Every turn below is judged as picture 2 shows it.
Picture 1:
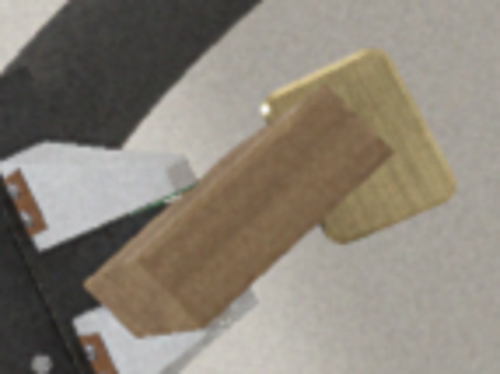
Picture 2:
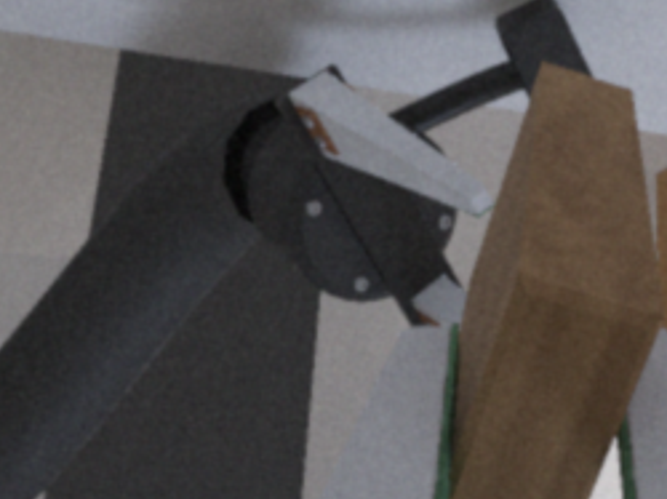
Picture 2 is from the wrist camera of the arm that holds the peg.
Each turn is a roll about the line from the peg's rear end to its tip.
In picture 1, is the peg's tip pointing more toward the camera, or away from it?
toward
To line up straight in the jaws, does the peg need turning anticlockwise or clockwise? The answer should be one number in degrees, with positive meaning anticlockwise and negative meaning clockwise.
+18
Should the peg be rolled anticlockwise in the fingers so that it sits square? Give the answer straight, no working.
yes
